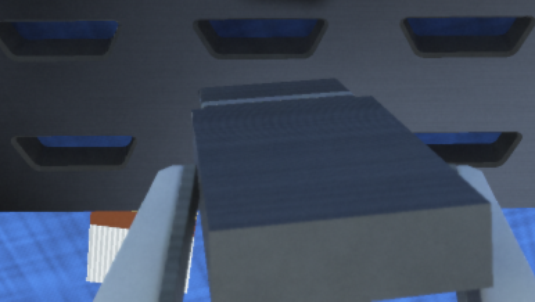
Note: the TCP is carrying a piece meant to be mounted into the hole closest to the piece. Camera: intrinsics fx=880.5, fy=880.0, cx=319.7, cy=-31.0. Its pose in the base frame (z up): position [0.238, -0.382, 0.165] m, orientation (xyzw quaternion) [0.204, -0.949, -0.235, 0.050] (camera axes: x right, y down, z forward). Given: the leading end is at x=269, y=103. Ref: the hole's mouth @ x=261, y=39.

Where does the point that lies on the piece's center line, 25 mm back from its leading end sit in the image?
x=289, y=140
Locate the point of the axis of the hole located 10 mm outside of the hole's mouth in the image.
x=257, y=67
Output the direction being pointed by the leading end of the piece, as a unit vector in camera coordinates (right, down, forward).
[-0.18, -0.07, 0.98]
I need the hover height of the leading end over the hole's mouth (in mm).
20.2
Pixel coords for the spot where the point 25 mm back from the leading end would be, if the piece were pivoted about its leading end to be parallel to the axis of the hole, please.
x=261, y=203
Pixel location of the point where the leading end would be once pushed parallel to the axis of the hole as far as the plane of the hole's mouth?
x=274, y=42
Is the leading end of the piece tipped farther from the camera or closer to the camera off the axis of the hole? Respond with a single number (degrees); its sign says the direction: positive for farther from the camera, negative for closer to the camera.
25
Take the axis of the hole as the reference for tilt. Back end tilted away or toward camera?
toward
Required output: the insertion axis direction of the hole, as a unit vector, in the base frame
[0.00, 0.00, -1.00]
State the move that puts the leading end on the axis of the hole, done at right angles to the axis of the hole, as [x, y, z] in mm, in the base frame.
[2.7, 0.5, 0.0]
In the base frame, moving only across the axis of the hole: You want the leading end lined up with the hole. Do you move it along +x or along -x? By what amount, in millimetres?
2.7 mm +x
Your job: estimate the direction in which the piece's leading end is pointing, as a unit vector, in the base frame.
[0.00, 0.44, -0.90]
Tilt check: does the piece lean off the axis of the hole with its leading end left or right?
Left
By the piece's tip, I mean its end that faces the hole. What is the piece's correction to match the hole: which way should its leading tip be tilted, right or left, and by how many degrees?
Right, 8 degrees
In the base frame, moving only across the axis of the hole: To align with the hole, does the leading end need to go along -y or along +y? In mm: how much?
0.5 mm +y
